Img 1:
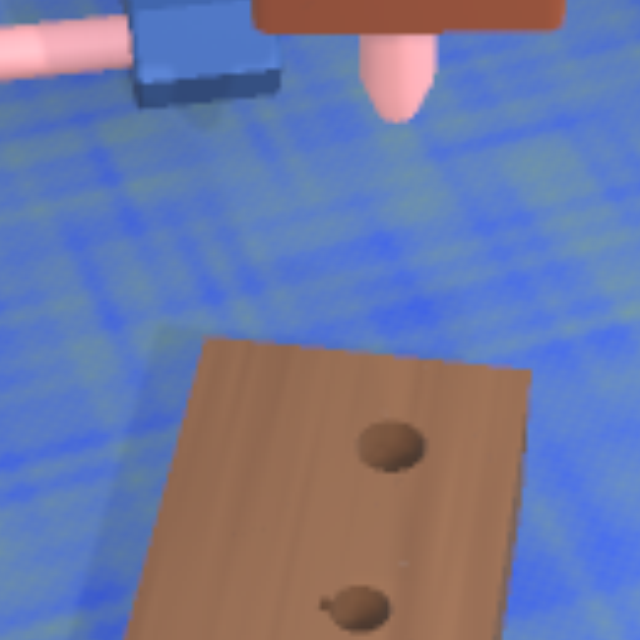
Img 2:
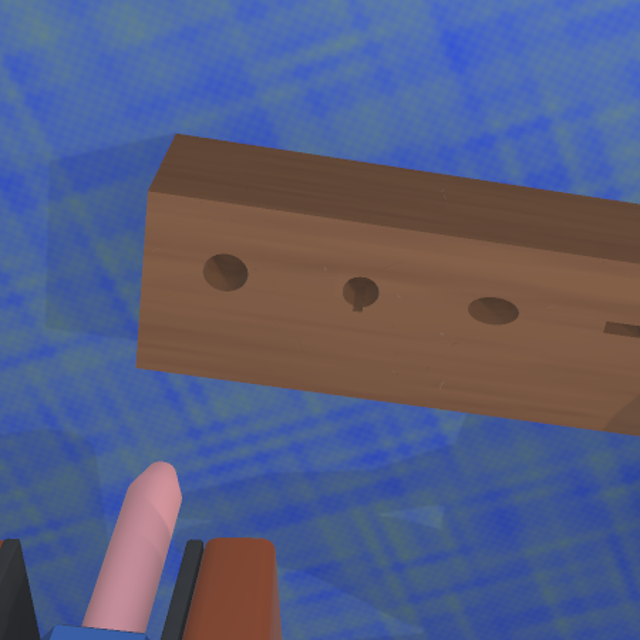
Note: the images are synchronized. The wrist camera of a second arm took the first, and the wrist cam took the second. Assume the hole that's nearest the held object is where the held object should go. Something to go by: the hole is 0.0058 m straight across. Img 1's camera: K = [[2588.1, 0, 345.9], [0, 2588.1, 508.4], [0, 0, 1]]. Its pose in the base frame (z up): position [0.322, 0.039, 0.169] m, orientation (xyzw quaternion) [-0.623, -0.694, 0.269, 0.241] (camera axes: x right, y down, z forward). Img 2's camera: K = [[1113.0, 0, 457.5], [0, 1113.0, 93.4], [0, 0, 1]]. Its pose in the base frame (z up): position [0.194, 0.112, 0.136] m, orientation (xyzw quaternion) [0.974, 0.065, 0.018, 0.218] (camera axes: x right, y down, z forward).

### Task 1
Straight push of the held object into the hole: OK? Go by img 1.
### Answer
Yes. It's lined up and straight, so guide it straight in.
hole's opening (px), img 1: (391, 446)
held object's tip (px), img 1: (396, 109)
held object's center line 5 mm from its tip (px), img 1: (397, 53)
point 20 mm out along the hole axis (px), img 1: (394, 265)
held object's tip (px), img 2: (161, 472)
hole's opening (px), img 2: (225, 272)
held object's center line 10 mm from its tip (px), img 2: (137, 551)
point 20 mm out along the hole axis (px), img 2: (193, 373)
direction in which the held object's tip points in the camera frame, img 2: [-0.01, -0.43, 0.90]
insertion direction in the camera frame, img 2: [-0.01, -0.43, 0.90]
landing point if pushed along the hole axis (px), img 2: (225, 273)
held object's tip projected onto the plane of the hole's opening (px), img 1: (390, 446)
